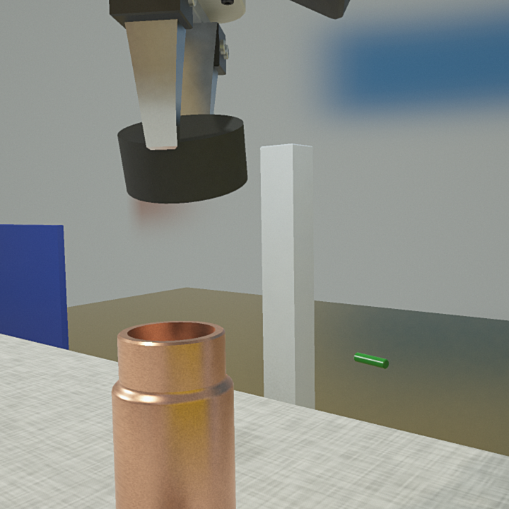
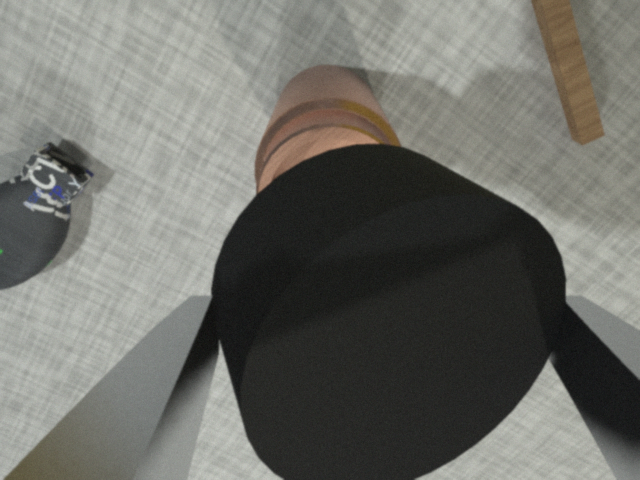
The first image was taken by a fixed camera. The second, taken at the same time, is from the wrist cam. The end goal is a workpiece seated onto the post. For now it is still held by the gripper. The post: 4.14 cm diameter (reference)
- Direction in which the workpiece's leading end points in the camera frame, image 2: [-0.34, -0.43, 0.84]
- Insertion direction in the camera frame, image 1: [0.02, 1.00, 0.08]
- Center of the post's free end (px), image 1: (171, 330)
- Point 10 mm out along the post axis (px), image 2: (332, 214)
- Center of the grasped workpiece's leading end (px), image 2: (352, 280)
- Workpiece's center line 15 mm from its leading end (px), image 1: (182, 143)

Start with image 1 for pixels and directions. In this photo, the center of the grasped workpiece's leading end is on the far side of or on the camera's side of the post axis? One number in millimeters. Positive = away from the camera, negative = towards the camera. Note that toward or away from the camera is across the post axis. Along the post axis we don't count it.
-4.1
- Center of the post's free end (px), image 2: (331, 199)
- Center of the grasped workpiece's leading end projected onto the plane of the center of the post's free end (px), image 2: (339, 170)
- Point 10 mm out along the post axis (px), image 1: (171, 305)
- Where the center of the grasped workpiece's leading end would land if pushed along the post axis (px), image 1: (191, 332)
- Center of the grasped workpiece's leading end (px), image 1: (187, 183)

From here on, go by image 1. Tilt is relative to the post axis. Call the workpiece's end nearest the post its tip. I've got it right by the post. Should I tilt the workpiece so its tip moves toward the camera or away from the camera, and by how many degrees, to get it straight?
Tip toward the camera, 19°

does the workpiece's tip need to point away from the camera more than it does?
no
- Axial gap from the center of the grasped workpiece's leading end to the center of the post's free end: 56.5 mm

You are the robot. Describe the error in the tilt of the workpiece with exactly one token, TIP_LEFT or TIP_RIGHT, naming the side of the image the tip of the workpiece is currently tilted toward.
TIP_RIGHT

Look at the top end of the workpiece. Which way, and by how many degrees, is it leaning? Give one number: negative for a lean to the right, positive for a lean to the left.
+6°
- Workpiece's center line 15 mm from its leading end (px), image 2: (396, 335)
